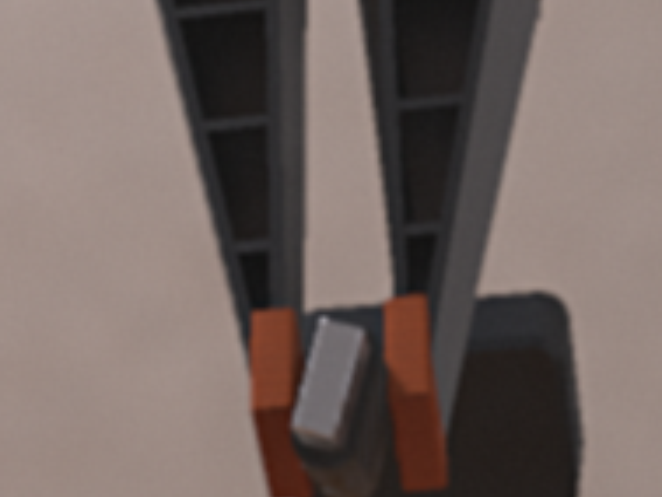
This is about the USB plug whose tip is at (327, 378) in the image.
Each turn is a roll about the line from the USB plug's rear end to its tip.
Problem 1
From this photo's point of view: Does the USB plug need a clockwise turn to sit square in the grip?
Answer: no
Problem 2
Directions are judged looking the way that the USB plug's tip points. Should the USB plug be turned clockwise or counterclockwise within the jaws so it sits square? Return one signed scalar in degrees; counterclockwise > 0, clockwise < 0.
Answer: -20
